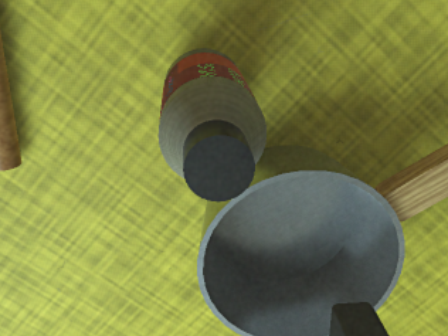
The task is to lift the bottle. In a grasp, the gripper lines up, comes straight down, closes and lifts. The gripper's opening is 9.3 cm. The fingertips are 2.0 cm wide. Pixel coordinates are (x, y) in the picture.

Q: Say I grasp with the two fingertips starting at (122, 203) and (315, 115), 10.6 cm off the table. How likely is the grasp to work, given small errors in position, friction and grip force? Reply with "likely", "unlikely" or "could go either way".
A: likely
